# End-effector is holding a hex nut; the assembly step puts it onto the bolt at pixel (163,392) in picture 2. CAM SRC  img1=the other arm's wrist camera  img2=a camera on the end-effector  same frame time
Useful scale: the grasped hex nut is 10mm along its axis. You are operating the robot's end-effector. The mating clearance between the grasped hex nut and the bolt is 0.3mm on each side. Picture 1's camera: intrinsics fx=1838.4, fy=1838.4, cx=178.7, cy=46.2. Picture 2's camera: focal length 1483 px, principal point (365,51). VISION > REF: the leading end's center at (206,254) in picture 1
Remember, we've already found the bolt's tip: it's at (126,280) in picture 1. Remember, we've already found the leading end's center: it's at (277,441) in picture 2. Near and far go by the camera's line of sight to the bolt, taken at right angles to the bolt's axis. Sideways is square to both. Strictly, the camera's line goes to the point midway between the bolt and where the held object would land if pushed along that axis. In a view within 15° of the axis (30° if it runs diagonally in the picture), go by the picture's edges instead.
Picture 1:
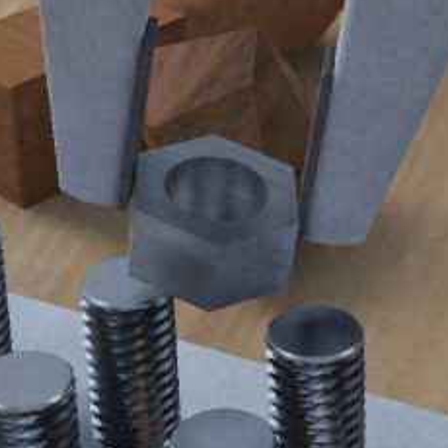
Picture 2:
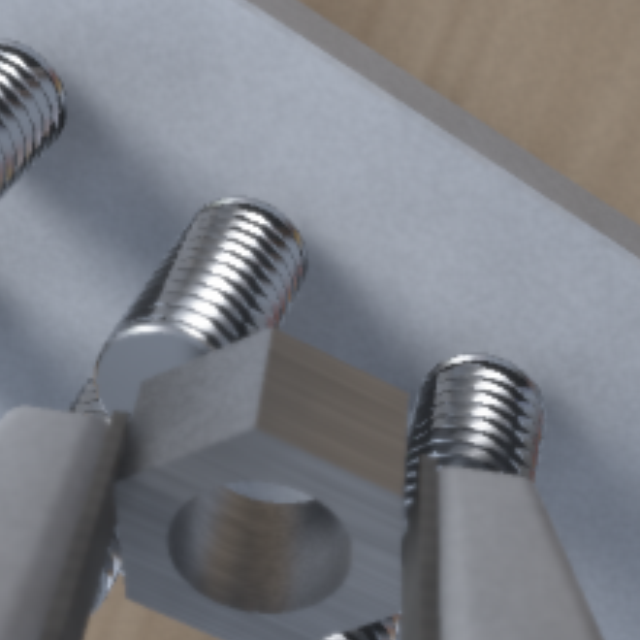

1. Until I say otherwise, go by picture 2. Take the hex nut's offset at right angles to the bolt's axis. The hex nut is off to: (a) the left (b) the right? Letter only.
b

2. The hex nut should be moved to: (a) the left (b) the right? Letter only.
a

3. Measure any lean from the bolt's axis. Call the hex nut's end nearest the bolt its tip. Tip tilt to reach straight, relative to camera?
3.8° away from the camera.

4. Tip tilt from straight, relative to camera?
3.8° toward the camera.

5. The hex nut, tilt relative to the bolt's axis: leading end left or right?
left

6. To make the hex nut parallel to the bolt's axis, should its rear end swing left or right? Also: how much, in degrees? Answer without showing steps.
left, 11.3 degrees

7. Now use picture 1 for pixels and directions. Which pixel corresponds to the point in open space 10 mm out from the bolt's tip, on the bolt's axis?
(121,209)

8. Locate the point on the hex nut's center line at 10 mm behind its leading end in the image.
(216,189)

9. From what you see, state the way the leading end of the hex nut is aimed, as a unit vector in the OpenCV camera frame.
[-0.11, 0.84, 0.54]

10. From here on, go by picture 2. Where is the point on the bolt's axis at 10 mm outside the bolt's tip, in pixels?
(115,472)

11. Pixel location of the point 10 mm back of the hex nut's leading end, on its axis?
(260,547)

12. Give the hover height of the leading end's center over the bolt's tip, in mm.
3 mm

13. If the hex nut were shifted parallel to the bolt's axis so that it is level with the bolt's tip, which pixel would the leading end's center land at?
(288,414)

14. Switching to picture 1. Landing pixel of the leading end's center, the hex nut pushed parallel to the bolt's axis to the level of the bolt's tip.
(207,278)

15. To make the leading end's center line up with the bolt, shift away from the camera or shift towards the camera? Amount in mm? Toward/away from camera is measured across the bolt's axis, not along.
away, 1 mm

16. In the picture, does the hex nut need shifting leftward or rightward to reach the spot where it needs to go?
It needs shifting leftward.

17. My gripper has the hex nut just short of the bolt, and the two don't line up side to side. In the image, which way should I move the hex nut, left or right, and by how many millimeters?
Left, 10 mm
